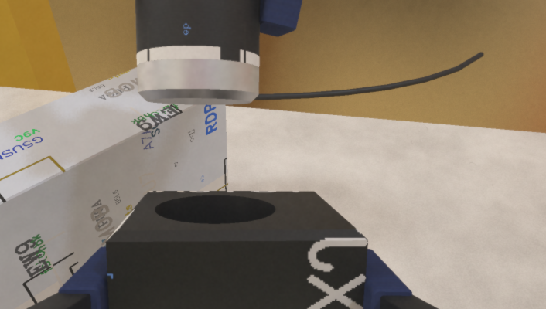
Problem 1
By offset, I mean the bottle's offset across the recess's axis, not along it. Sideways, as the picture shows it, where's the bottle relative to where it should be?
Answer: Too far left
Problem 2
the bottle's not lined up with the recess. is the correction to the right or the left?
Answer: to the right
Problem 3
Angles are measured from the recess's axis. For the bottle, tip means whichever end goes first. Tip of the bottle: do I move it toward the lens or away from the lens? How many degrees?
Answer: Away from the lens, 3°
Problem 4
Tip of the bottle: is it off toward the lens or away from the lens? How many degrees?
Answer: Toward the lens, 3°
